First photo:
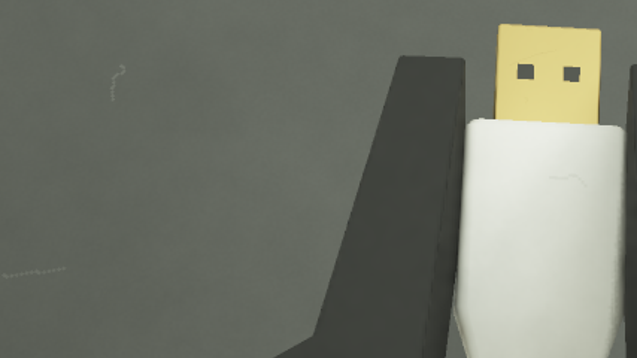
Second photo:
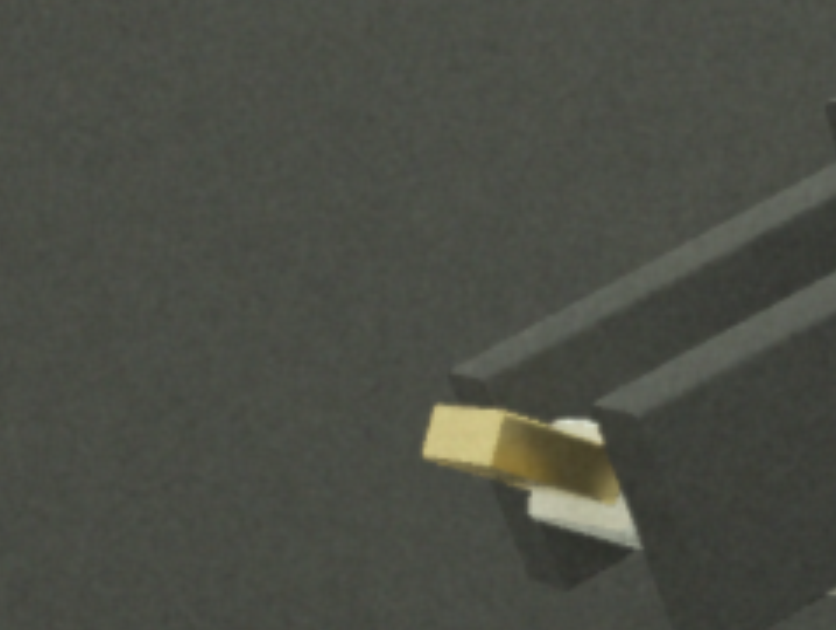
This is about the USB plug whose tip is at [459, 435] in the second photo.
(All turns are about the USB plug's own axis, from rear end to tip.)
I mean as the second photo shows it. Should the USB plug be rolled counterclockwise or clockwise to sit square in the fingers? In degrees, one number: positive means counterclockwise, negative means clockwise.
-4
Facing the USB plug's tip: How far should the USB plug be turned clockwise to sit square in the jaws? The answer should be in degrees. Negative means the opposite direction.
4
